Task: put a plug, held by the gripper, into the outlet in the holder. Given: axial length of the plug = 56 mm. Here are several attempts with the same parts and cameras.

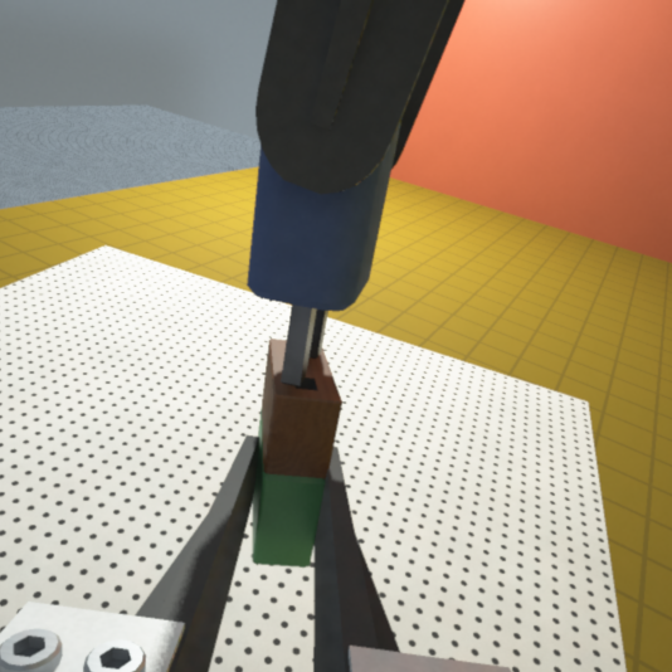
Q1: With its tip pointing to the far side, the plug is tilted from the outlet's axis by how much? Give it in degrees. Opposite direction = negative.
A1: -2
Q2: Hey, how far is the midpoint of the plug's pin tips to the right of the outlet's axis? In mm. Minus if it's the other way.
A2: 0.4
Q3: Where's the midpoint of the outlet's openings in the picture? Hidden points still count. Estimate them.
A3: [301, 365]

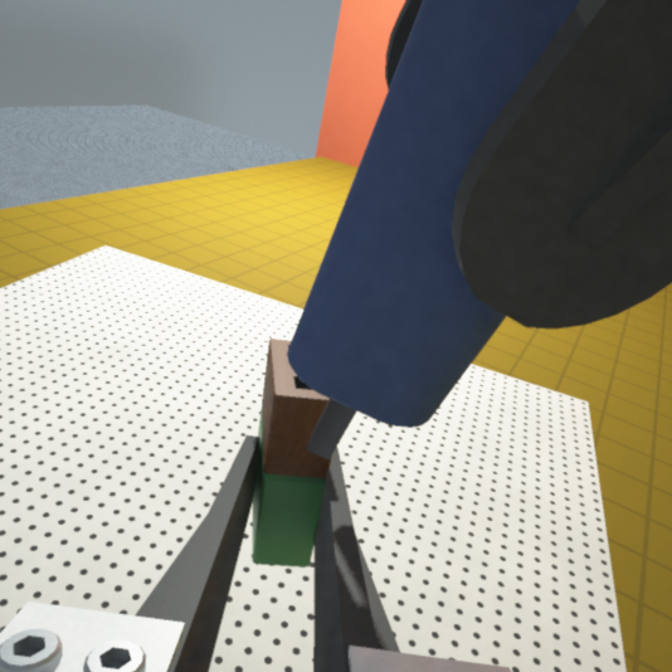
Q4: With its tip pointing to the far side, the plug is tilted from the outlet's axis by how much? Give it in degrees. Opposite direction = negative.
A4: 18
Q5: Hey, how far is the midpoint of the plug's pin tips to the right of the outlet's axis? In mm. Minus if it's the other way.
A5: 8.3
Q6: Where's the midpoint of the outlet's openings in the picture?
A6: [301, 365]

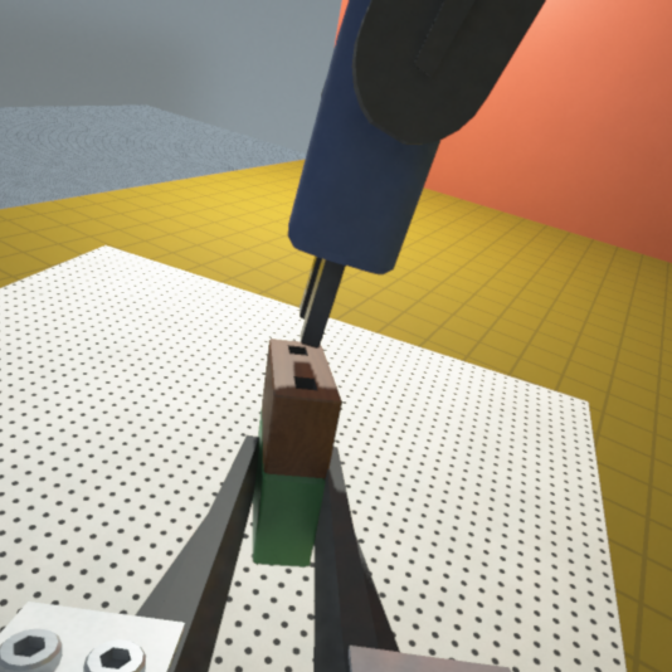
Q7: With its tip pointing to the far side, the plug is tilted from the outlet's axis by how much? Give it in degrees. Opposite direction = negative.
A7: -2
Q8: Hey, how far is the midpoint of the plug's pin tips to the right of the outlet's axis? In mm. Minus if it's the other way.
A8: 0.1
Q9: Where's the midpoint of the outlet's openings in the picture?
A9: [301, 365]

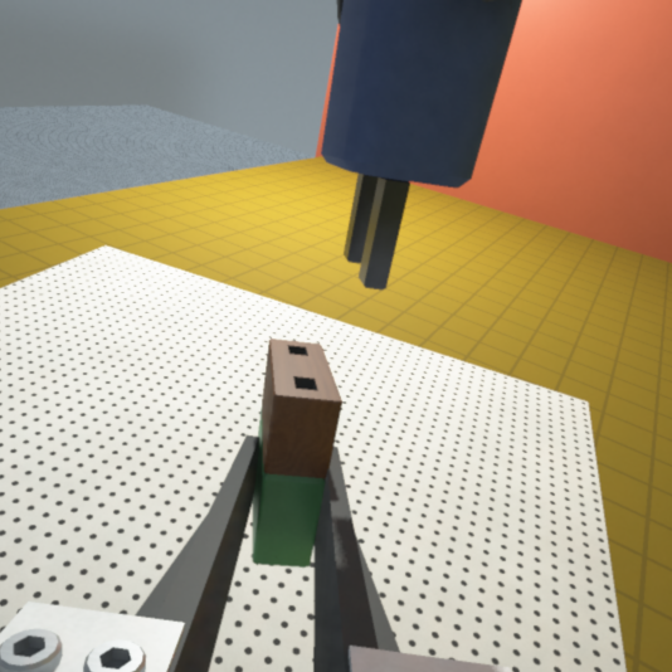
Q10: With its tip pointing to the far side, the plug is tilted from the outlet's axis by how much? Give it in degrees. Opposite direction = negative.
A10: 2
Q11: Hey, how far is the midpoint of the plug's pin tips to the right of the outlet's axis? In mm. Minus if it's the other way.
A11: 9.3
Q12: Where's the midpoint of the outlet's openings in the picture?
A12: [301, 365]

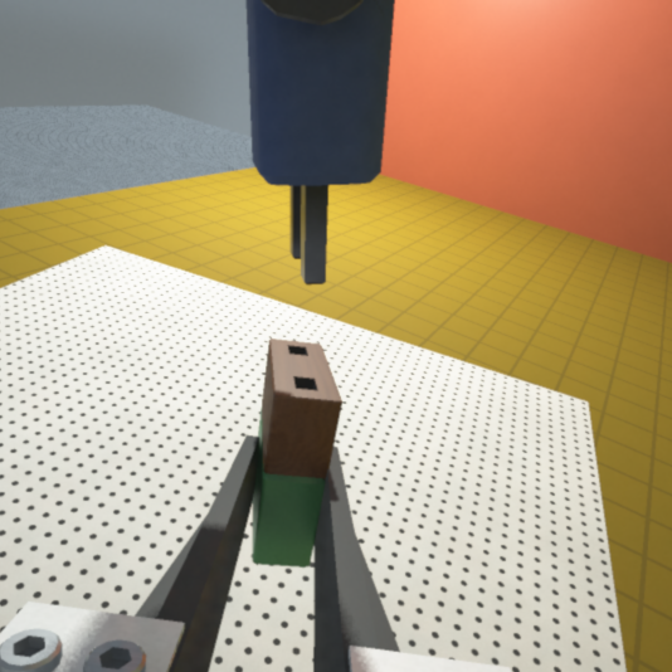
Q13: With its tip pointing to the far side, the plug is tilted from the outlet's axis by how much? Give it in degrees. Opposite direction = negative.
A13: 4
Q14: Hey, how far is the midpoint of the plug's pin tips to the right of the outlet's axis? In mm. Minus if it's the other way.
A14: -2.2
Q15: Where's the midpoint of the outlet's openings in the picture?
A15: [301, 365]

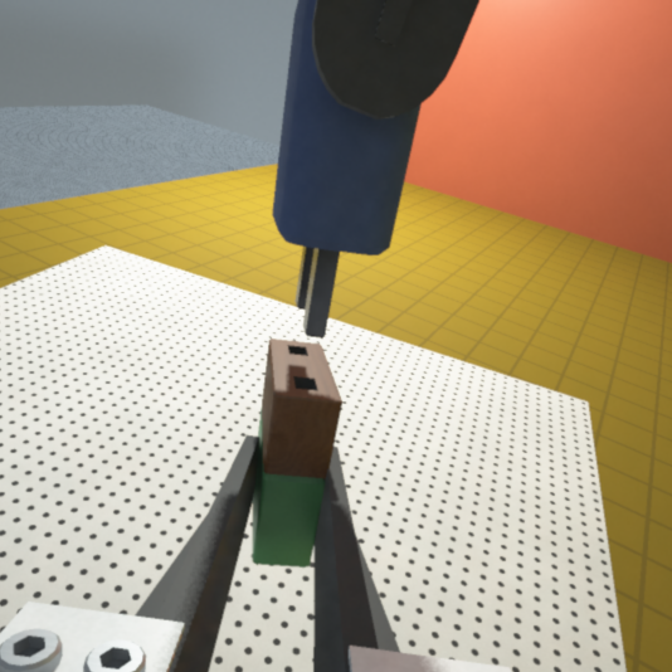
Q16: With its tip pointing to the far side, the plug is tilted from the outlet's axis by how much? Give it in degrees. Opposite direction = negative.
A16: 0
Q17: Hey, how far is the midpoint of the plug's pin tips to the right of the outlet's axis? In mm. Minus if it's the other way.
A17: 0.0
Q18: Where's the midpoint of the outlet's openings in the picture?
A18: [301, 365]

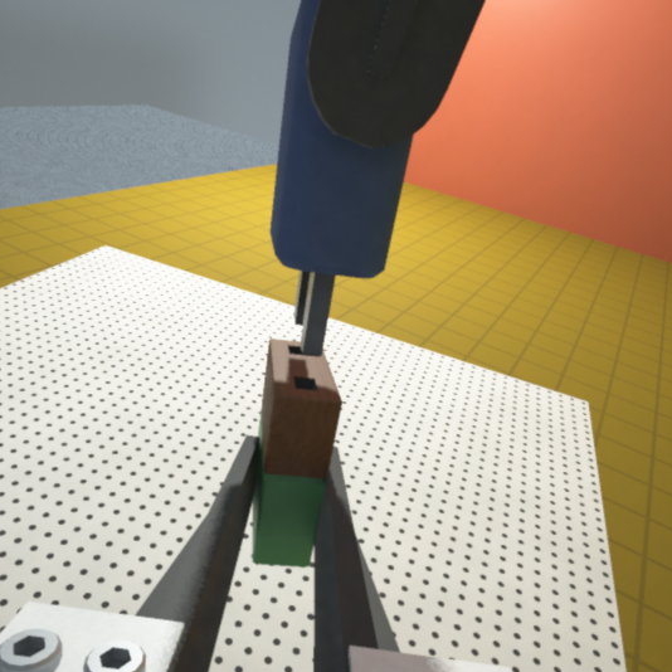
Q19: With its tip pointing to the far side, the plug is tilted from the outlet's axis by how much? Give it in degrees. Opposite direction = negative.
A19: 0
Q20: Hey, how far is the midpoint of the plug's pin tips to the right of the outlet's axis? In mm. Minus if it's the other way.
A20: 0.0
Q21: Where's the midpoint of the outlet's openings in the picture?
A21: [301, 365]

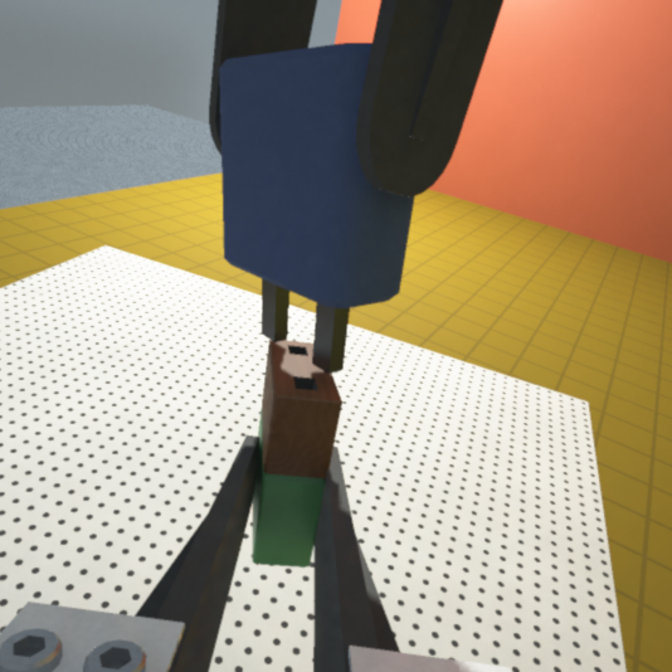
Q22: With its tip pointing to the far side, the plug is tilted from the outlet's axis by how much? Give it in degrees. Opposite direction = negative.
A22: 4
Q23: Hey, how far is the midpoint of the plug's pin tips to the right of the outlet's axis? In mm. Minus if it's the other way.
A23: -1.0
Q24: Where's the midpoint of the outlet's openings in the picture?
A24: [301, 365]
